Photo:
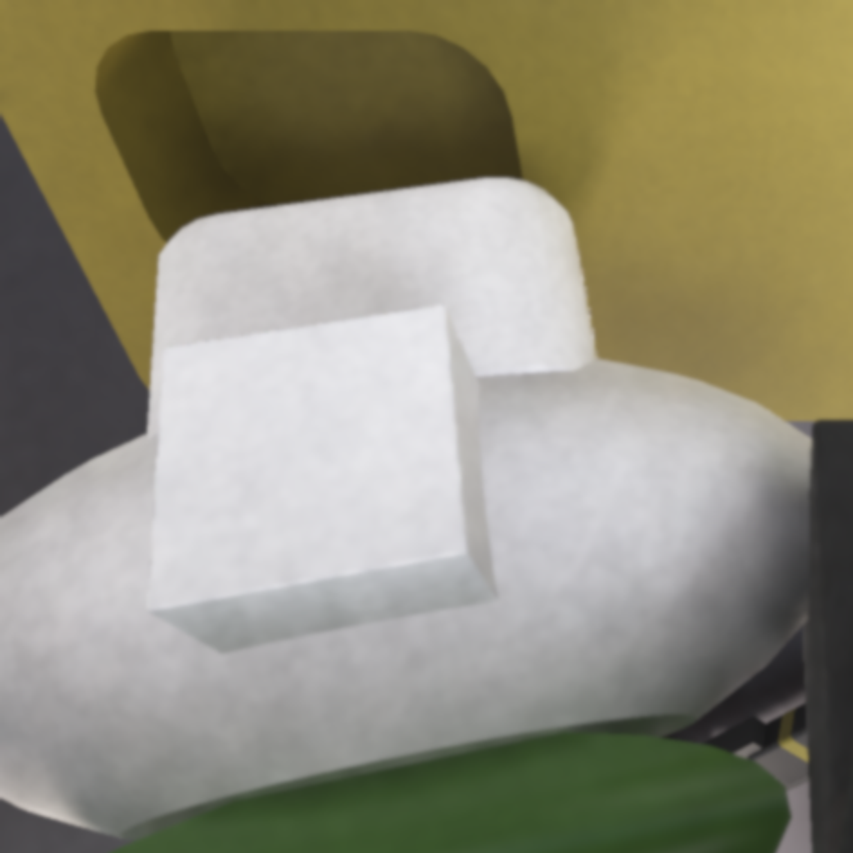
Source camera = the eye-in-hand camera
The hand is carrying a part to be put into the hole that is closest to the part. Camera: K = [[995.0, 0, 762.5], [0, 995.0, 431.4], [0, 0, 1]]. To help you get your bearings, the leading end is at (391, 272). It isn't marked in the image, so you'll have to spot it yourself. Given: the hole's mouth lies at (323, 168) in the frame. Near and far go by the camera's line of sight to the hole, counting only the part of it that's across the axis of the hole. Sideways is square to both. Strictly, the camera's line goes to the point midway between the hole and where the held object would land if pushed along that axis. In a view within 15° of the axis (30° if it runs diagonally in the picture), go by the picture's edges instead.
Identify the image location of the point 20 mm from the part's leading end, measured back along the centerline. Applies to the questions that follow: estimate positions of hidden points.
(405, 516)

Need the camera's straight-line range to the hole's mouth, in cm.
8.8 cm

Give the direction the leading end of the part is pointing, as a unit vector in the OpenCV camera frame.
[-0.21, -0.88, 0.44]

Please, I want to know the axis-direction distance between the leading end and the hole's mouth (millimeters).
8.9

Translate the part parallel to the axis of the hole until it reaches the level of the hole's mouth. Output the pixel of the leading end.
(421, 213)

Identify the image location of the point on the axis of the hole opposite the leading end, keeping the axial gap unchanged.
(282, 225)

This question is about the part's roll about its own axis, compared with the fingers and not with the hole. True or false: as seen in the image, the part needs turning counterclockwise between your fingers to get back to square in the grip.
True

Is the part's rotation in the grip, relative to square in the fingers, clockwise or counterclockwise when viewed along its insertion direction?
Clockwise

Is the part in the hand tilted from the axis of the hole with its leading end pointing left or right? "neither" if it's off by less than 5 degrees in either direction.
left

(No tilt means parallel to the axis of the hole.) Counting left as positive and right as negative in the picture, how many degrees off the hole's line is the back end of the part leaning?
-23°

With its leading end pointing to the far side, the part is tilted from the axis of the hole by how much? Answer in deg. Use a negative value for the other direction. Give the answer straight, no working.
-10
